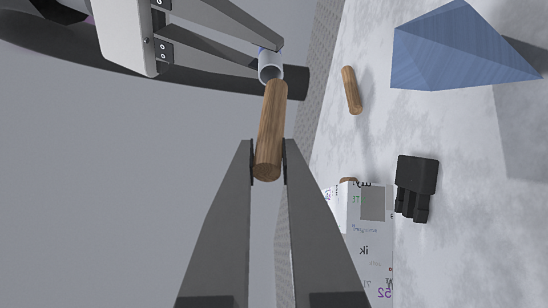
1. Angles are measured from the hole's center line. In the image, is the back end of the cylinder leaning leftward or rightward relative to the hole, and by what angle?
Leftward, 6°
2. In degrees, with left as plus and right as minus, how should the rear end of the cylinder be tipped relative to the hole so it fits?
-6°
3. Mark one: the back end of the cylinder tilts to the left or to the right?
left
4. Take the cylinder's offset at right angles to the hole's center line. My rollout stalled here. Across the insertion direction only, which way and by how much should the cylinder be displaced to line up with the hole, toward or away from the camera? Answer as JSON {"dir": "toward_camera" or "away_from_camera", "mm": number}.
{"dir": "away_from_camera", "mm": 2.7}
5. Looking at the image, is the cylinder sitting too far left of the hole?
No
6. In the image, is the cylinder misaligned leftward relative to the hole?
No
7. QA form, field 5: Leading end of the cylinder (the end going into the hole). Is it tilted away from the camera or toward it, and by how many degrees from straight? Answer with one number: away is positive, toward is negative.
-3°
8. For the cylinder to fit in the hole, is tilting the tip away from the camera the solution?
Yes
